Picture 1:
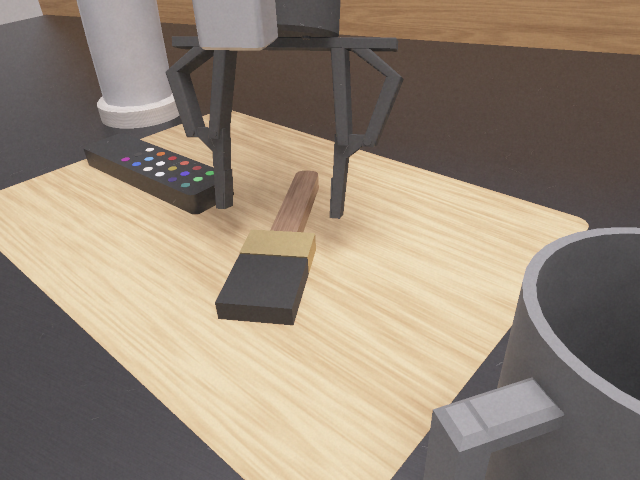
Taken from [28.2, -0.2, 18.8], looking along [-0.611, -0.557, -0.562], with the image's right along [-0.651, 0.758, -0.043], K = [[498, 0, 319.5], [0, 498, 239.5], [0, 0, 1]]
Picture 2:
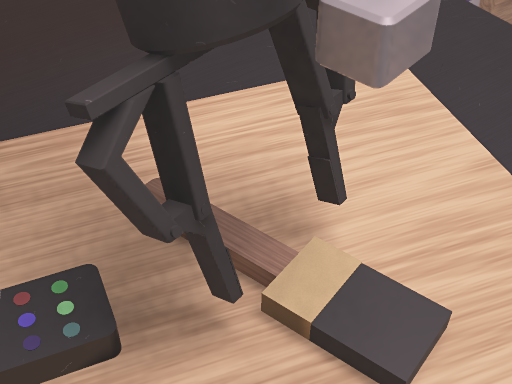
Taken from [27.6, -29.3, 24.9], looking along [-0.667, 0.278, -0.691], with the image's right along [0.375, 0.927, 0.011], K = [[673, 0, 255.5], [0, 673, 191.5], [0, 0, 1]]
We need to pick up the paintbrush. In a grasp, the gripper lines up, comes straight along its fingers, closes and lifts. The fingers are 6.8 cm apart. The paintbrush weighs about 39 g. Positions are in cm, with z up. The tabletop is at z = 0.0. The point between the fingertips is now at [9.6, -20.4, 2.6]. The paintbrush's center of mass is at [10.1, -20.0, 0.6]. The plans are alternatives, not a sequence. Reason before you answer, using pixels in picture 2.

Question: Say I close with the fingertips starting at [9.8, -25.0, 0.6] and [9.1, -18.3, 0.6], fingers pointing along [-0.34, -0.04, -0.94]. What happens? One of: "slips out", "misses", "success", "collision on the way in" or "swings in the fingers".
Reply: Open fingertips: [188, 304] and [319, 250]
Their height above the table: 0.6 cm
Way in: a finger hits the paintbrush at [340, 250].
Answer: collision on the way in

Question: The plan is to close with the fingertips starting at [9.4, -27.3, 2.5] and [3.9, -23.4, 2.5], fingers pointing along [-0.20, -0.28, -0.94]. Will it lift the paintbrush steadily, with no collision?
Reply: Open fingertips: [130, 287] and [181, 180]
Their height above the table: 2.5 cm
Way in: clear.
Between the pads: nothing. They close 1.1 cm short of it.
Answer: No.

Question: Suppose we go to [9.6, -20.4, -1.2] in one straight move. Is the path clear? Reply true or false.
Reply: Path of the gripper's tip: [283, 243] to [280, 296]
Height above the table: 2.6 cm to -1.2 cm
After 2.5 cm, a finger hits the table at [214, 328].
Answer: false
